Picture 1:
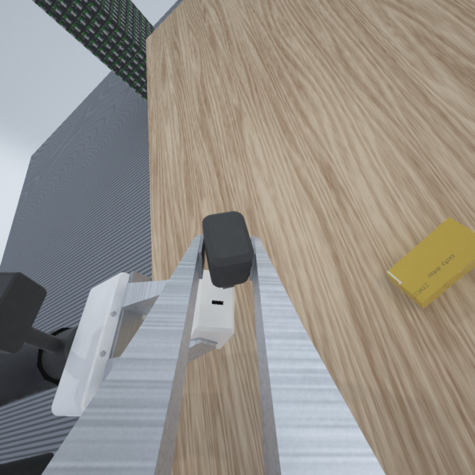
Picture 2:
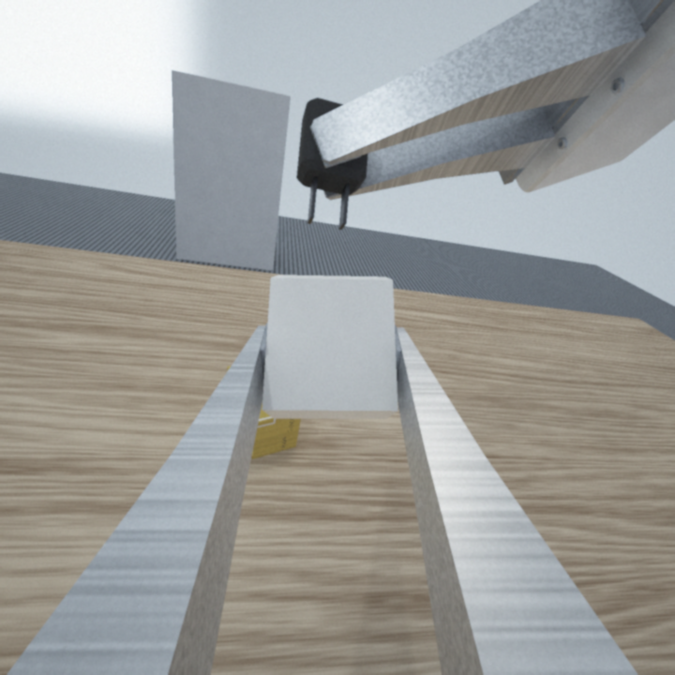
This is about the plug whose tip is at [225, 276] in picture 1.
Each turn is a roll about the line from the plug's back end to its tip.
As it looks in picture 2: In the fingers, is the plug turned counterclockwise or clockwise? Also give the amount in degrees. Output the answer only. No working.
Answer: 14.4° clockwise
